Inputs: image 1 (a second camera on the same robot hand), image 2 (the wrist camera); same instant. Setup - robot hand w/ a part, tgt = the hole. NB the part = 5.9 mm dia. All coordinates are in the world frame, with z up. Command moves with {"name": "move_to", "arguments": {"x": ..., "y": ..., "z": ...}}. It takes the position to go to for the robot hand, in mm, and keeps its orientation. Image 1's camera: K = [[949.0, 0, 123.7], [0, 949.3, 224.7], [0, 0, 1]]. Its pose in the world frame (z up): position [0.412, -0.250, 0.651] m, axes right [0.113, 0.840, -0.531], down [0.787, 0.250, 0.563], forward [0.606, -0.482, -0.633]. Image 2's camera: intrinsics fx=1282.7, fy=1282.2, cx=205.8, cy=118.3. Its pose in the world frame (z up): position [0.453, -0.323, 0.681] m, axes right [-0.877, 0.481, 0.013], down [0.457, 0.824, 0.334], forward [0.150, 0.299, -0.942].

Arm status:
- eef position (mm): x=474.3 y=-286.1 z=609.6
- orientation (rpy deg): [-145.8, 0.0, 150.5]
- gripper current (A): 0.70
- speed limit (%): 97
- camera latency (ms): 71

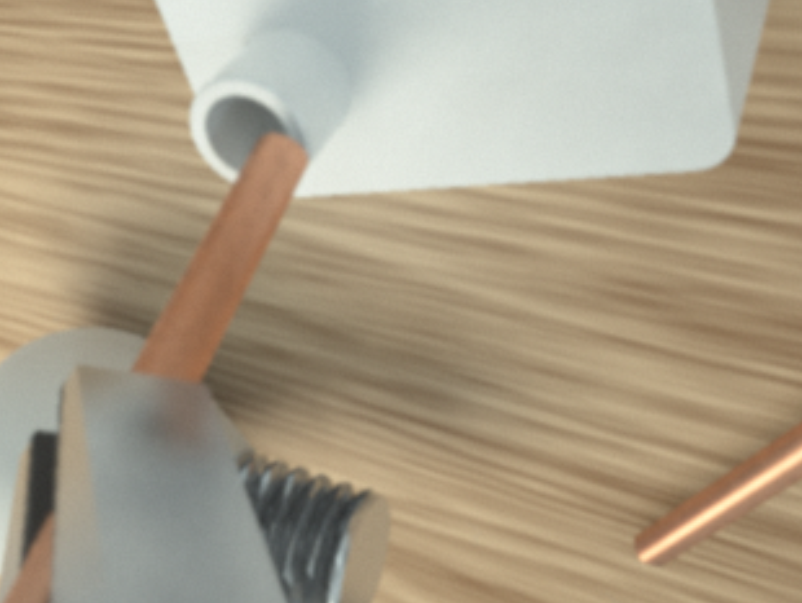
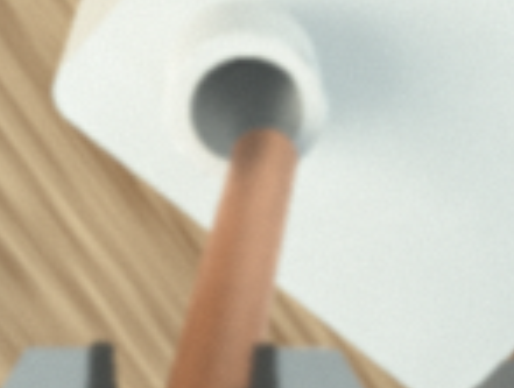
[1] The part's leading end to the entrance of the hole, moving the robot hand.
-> {"name": "move_to", "arguments": {"x": 473.7, "y": -290.5, "z": 608.8}}

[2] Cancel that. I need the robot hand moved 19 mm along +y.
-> {"name": "move_to", "arguments": {"x": 474.3, "y": -267.1, "z": 609.6}}

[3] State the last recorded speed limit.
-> 97%
